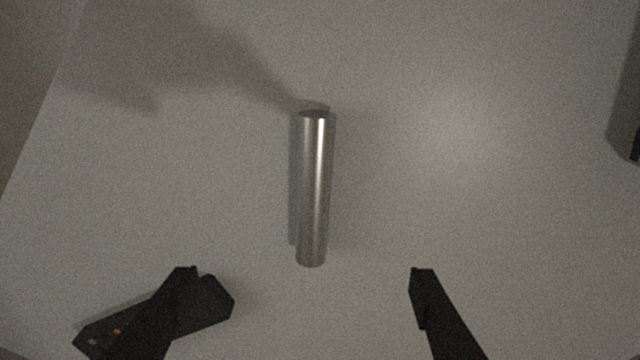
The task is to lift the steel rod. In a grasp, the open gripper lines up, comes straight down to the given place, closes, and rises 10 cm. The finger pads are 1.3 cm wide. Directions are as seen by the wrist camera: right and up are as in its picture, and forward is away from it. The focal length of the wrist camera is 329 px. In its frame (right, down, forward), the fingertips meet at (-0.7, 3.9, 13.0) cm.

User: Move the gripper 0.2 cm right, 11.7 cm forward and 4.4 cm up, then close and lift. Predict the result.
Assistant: It's held firmly, and lifts cleanly.

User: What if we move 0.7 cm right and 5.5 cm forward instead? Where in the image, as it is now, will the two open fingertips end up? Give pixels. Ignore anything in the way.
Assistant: (248, 248) and (395, 249)

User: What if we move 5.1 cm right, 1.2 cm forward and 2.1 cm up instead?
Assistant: (326, 220) and (520, 221)

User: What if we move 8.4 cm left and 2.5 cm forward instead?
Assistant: (40, 262) and (214, 263)

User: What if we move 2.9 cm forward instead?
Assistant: (221, 259) and (392, 260)

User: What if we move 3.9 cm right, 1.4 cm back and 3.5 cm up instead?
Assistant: (295, 191) and (531, 191)

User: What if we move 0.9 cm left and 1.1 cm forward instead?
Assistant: (188, 269) and (381, 271)
